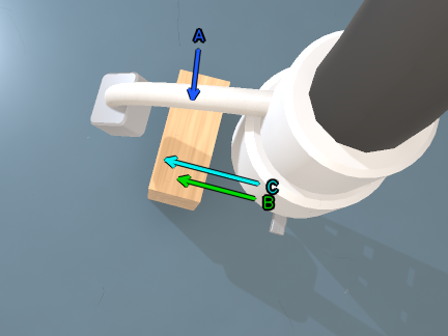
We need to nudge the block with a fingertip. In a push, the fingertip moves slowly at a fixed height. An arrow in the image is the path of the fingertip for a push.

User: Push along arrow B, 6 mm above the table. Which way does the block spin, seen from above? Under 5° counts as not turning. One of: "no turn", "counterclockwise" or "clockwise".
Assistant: clockwise
